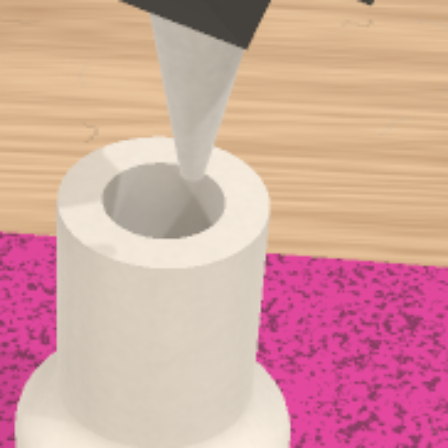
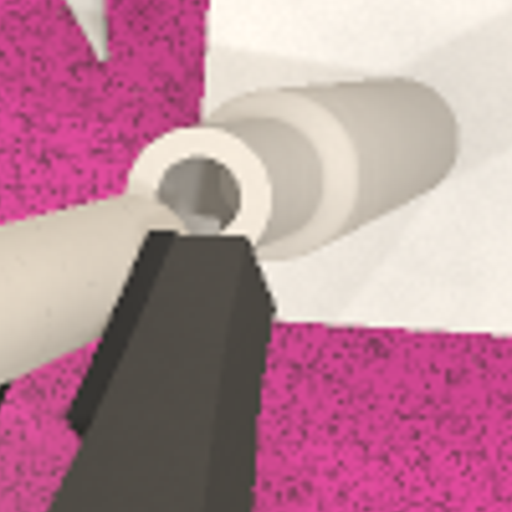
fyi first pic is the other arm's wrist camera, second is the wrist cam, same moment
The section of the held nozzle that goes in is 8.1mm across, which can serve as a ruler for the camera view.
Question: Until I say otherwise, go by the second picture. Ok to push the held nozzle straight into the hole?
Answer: Not yet. Shift the held nozzle 3.2 mm toward the top of the picture and 2.6 mm away from the viewer. Then push it straight in.
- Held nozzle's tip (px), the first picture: [192, 173]
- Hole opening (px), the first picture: [163, 200]
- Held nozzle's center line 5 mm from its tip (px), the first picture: [196, 112]
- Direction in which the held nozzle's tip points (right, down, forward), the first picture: [-0.03, 0.74, 0.67]
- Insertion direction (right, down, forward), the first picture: [-0.03, 0.74, 0.67]
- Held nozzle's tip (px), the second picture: [212, 225]
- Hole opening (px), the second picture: [198, 197]
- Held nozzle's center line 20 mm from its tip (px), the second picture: [115, 260]
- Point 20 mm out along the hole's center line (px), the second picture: [104, 225]
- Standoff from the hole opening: 5.3 mm
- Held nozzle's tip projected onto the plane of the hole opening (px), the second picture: [232, 218]
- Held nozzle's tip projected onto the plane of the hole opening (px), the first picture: [188, 234]
